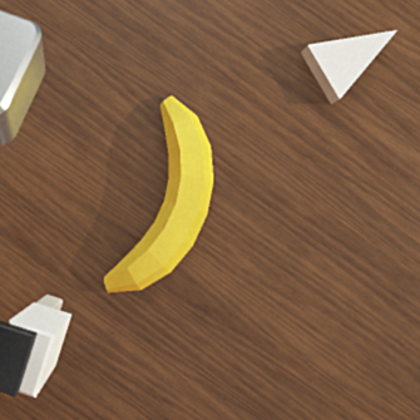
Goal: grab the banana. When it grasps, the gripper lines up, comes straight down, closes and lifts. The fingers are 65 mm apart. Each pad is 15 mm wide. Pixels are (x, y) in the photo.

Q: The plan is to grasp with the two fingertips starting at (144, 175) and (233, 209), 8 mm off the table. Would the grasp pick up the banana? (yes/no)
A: yes
